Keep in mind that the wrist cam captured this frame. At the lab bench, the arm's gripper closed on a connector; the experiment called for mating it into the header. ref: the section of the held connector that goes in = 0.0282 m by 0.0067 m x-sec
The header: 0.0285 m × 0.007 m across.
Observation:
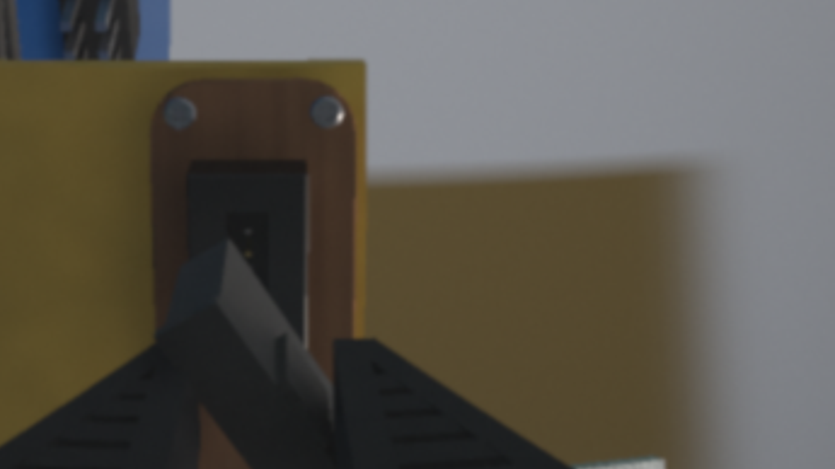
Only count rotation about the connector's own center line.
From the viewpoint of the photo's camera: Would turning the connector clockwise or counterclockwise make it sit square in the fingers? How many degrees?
Clockwise, 31°
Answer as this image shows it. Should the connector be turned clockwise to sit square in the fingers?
Yes
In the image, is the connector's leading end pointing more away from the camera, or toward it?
Away
